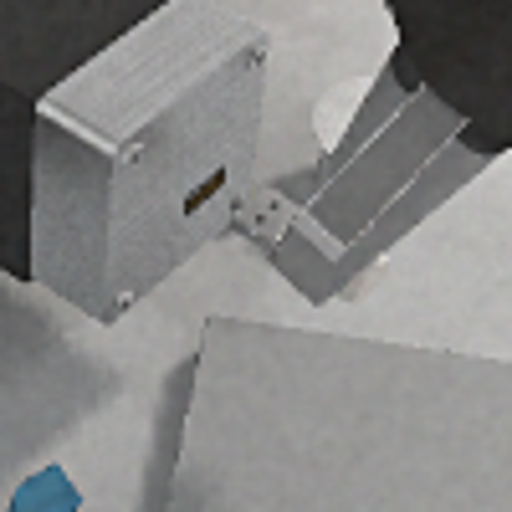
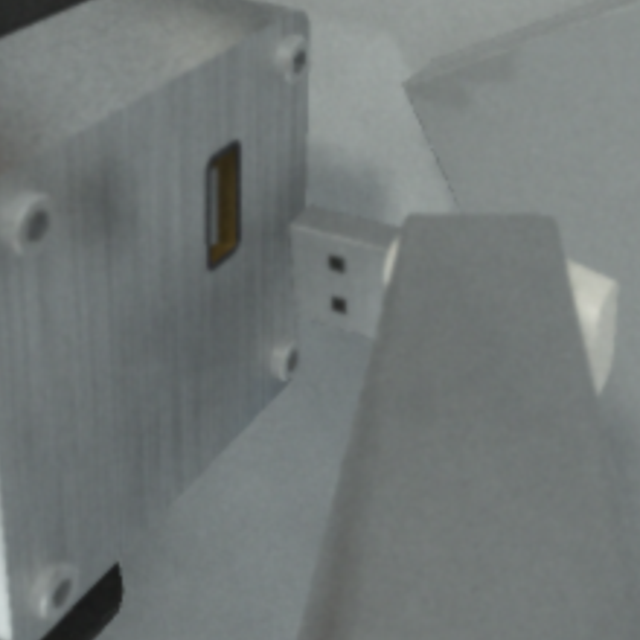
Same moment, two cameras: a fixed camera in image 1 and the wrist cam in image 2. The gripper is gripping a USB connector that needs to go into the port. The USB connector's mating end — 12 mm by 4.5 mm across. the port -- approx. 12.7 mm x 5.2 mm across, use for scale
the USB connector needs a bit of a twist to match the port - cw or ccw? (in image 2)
cw

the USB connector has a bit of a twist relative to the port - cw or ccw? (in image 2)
ccw

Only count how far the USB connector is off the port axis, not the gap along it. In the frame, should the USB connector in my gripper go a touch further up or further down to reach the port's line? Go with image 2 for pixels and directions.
up

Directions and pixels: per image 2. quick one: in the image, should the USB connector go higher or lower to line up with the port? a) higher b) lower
a

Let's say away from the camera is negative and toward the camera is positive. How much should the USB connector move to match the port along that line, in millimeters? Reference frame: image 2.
-3.2 mm

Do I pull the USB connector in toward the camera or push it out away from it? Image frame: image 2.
Push it out away from the camera, 3.2 mm.
